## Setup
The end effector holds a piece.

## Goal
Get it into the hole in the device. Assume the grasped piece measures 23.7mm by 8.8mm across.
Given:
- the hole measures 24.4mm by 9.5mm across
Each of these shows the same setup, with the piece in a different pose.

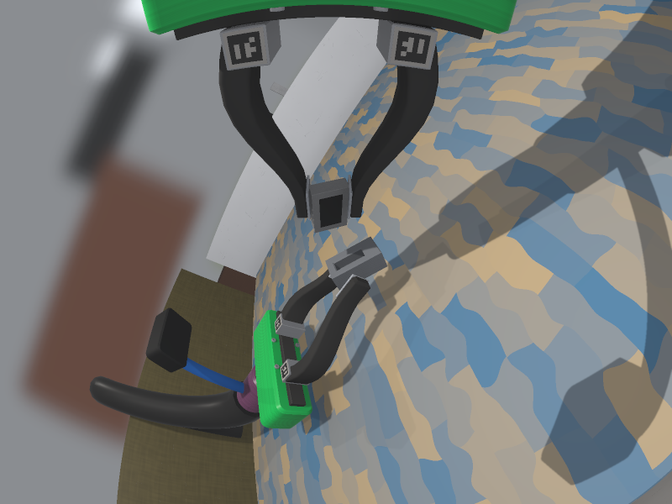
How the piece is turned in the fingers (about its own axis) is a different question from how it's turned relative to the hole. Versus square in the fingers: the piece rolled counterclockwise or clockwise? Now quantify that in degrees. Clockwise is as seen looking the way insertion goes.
Counterclockwise, 16.6 deg
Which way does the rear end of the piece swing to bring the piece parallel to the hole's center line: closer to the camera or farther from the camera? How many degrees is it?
Farther, 25.9 deg
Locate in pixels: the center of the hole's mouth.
(348, 259)

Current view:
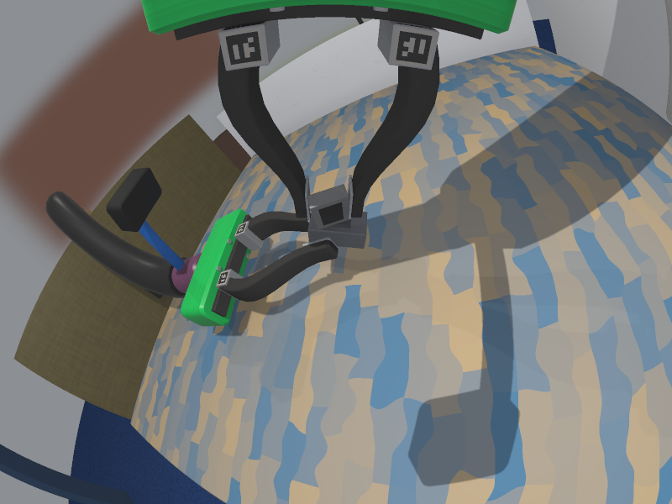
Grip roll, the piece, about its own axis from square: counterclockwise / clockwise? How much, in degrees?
Counterclockwise, 17.4 deg
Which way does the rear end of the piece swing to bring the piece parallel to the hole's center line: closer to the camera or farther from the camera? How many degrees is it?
Farther, 20.9 deg
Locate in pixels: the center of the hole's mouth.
(334, 221)

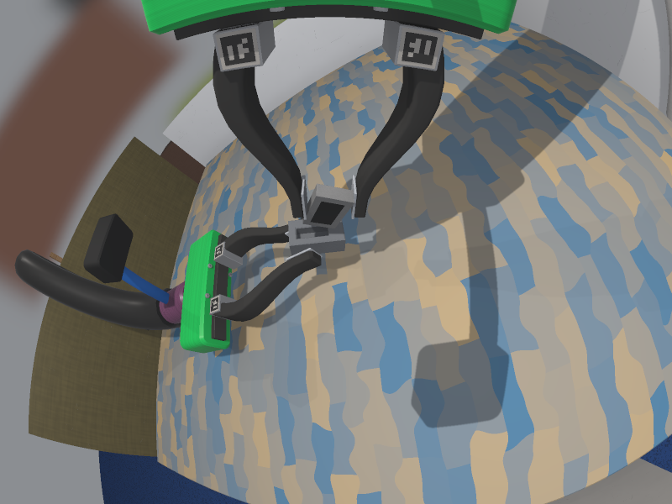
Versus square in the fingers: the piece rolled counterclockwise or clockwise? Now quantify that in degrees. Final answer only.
Clockwise, 1.6 deg
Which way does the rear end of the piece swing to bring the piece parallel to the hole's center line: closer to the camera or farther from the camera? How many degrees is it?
Farther, 12.3 deg
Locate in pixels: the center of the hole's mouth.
(312, 231)

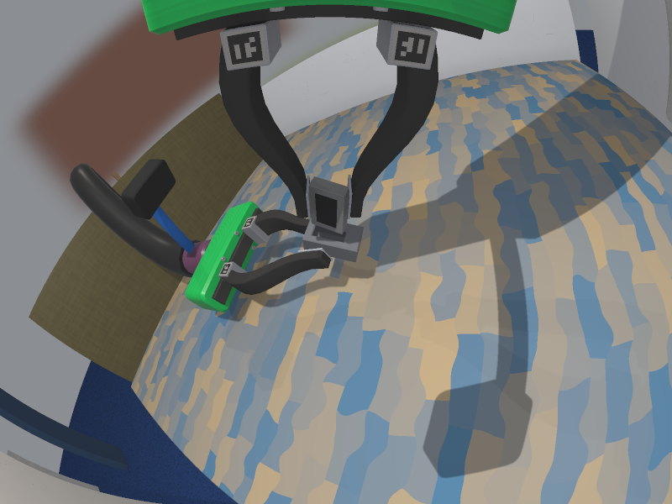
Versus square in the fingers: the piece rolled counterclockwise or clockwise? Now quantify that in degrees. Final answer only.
Clockwise, 24.6 deg
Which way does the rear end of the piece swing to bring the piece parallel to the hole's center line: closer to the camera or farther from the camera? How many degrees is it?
0.0 deg
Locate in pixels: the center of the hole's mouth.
(329, 233)

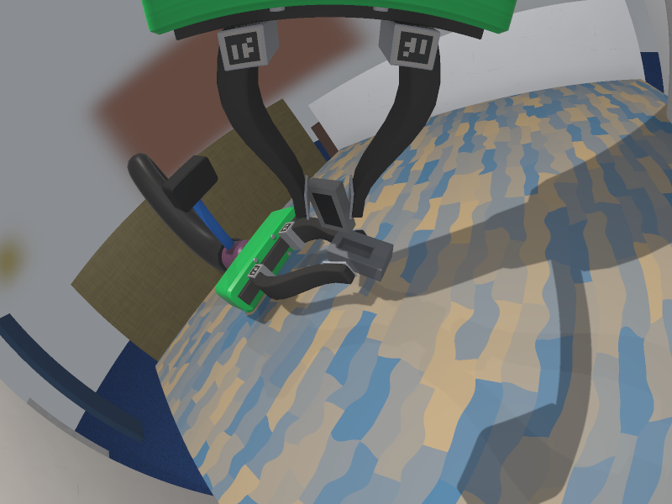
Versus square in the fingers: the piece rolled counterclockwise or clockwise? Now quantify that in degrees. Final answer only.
Clockwise, 31.5 deg
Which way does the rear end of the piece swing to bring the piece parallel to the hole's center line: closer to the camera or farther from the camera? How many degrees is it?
Closer, 5.3 deg
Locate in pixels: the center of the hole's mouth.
(355, 247)

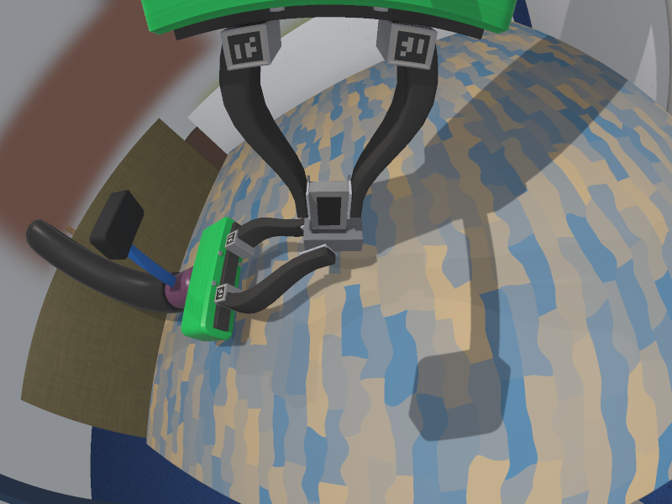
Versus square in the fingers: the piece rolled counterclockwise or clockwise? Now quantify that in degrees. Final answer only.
0.0 deg
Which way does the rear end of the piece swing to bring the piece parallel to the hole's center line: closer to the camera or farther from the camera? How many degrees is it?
0.0 deg
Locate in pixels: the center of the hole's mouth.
(329, 227)

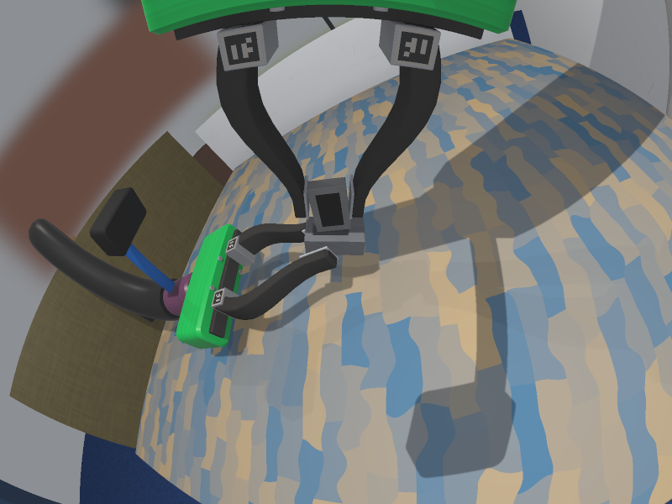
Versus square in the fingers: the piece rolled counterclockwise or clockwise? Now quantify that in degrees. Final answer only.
Clockwise, 0.1 deg
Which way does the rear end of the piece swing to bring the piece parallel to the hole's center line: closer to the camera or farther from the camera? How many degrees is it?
Closer, 1.1 deg
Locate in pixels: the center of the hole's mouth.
(330, 229)
